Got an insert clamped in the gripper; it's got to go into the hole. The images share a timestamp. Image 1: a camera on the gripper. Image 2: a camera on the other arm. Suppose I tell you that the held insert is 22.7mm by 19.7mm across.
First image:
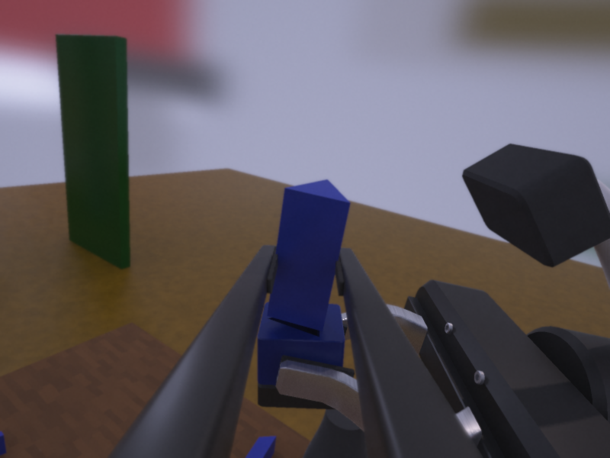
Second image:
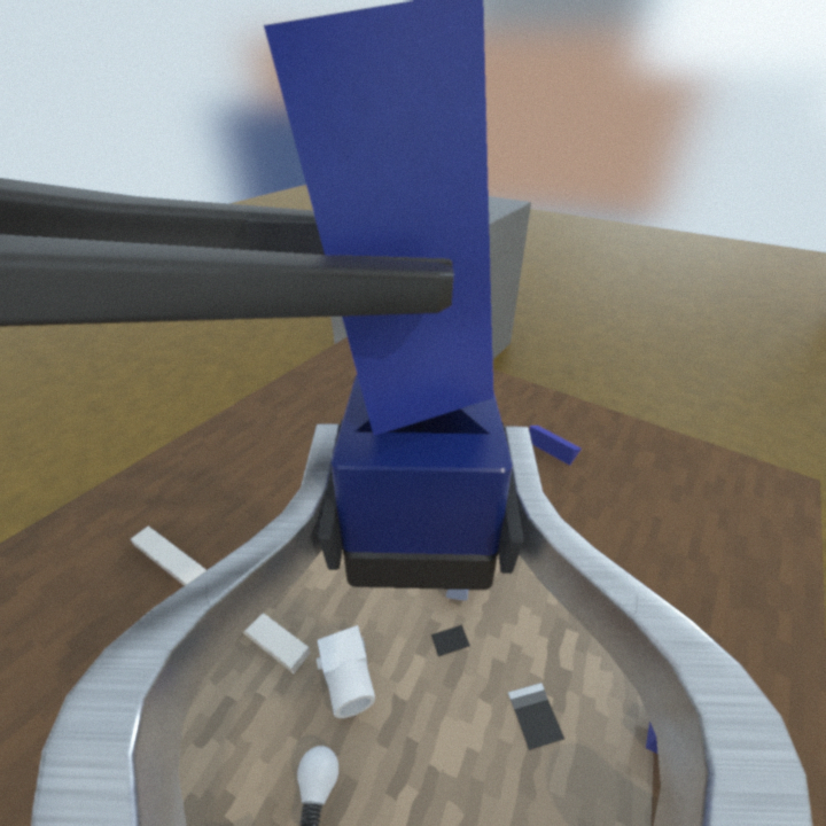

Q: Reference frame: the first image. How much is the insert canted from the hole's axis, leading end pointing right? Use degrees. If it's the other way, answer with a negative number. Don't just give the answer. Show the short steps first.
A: Leading end at (298, 313)
50 mm back along its center line: (319, 200)
If it were straight, that would be at (302, 193)
The difference has a component of 16.8 px right
At about 2.78 px/mm, that's 16.8 / 2.78 = 6.0 mm
Its rear end leans asin(6.0 / 50) = 7° that way, so its leading end points left
=> -7
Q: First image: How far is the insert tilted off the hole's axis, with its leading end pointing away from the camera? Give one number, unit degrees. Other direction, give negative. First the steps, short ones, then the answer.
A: If it were straight, the insert would be seen about 60° from end-on
It's seen about 53° from end-on
Its rear end leans 60 - 53 = 7° toward the camera, so its leading end points away from the camera
=> 7
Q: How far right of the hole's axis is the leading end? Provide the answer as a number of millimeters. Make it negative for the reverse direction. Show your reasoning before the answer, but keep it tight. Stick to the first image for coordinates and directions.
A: Leading end at (298, 313), hole at (301, 319)
Gap along the axis ≈ 2.5 mm
Pushed straight in, it lands at (298, 319)
Its miss has a component of 3.6 px left
Scale that way ≈ 2.45 px/mm
Offset = 3.6 / 2.45 = 1.5 mm
=> -1.5
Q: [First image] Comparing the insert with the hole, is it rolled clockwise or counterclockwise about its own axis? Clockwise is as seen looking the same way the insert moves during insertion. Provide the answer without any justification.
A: Counterclockwise
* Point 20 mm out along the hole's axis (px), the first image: (303, 274)
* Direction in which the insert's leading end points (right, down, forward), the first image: [-0.15, 0.89, 0.42]
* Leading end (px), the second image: (423, 396)
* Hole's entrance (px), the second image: (422, 411)
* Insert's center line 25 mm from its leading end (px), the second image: (403, 268)
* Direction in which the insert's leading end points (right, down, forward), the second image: [0.14, 0.76, 0.64]
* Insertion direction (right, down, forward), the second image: [0.00, 0.84, 0.55]
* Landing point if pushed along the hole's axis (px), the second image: (423, 407)
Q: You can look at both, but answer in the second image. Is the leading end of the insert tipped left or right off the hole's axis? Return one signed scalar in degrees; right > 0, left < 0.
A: 8
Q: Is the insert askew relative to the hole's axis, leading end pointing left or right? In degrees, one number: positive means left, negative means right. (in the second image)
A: -8
